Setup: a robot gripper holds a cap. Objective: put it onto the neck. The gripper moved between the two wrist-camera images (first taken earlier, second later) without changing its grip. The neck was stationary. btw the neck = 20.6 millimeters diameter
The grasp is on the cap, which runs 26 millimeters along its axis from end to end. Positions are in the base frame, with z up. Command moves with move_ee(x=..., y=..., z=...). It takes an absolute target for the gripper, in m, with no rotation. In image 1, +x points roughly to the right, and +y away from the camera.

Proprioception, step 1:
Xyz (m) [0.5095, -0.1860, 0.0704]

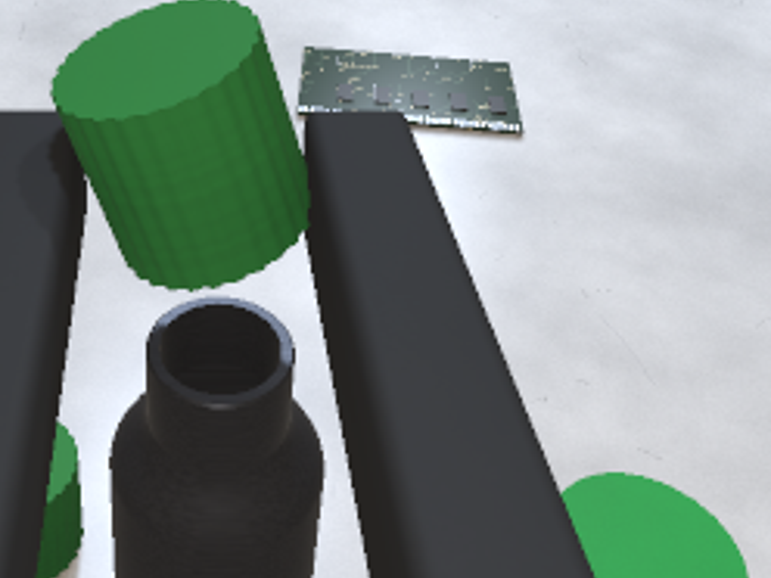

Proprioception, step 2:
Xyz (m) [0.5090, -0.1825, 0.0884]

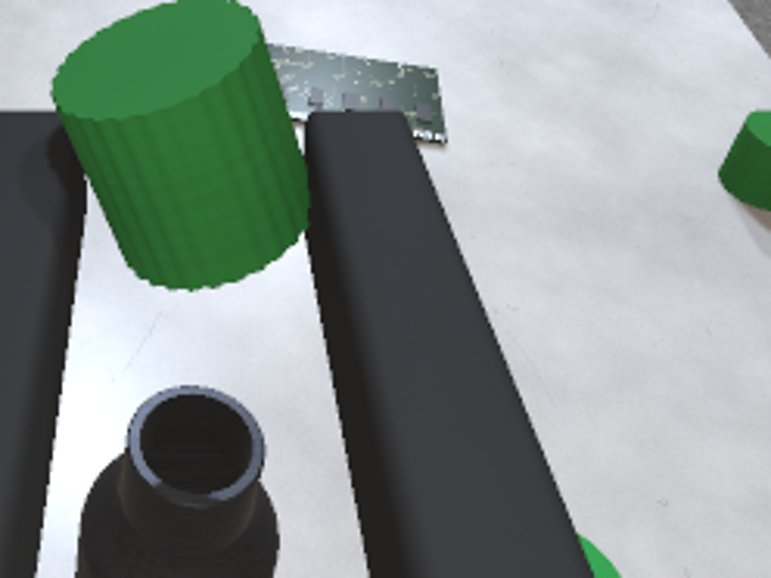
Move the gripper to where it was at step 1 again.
move_ee(x=0.5095, y=-0.1860, z=0.0704)
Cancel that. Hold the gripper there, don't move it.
move_ee(x=0.5090, y=-0.1825, z=0.0884)
